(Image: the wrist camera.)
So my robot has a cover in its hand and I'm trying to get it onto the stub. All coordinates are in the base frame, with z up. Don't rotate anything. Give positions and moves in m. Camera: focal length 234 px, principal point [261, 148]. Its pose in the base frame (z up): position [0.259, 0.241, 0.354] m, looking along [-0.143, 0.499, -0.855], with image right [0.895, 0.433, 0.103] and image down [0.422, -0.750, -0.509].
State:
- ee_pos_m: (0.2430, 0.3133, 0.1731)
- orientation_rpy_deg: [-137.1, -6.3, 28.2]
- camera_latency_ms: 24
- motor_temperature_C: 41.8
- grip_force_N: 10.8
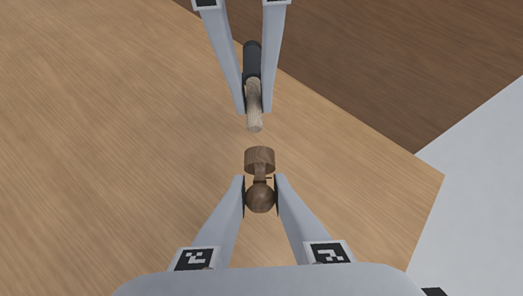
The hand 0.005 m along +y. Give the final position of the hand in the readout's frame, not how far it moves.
(0.2430, 0.3183, 0.1731)

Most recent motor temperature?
41.8 C
